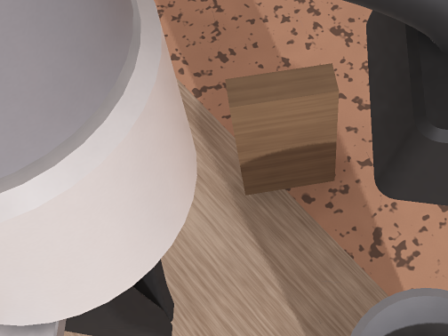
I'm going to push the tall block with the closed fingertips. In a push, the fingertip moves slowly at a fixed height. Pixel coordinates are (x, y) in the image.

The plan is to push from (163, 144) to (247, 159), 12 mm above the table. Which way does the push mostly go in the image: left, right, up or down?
right

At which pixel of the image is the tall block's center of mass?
(285, 134)

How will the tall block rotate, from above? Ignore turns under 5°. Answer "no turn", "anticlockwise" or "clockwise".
no turn
